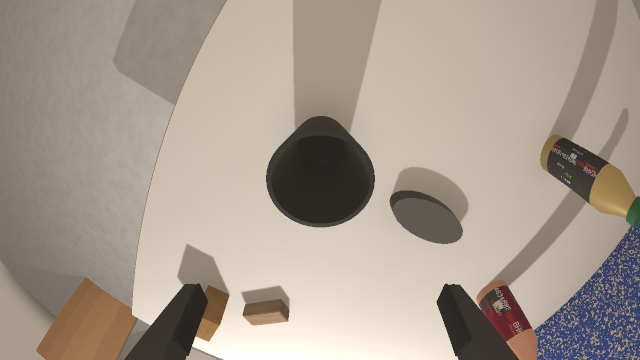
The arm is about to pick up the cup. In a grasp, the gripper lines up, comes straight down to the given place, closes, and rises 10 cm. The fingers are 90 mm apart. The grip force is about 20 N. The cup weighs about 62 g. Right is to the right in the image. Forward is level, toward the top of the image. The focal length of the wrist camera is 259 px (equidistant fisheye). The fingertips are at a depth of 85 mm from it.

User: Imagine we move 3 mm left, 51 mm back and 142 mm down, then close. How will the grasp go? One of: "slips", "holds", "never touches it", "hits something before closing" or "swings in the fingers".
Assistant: never touches it
